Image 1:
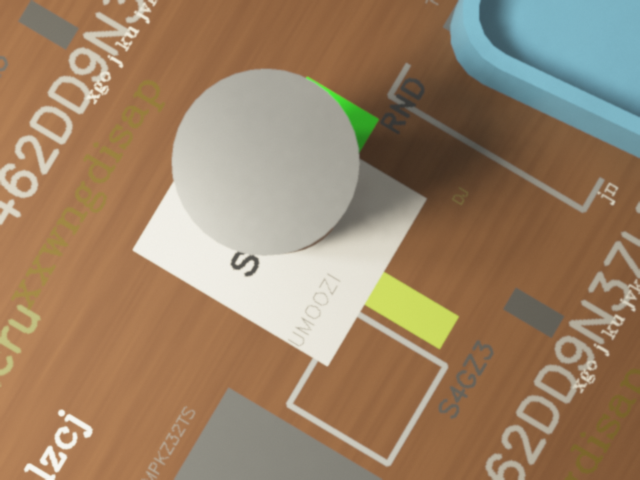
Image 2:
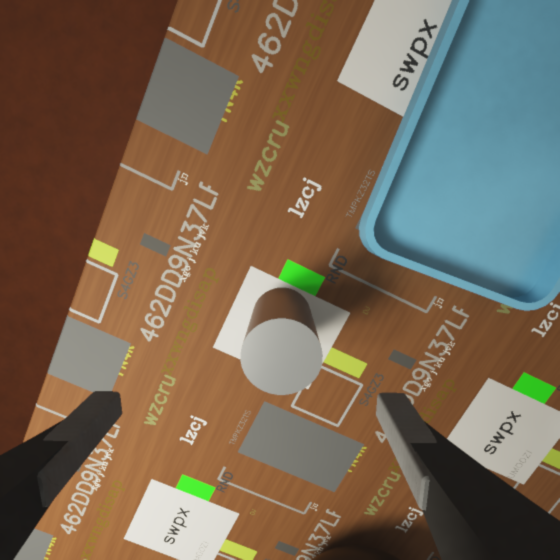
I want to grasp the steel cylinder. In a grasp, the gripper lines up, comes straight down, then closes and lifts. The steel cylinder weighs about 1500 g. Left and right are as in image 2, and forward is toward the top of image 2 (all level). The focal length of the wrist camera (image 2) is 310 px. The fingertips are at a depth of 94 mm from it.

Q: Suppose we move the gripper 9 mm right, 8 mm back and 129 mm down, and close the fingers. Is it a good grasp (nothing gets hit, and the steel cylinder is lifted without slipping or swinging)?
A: No.
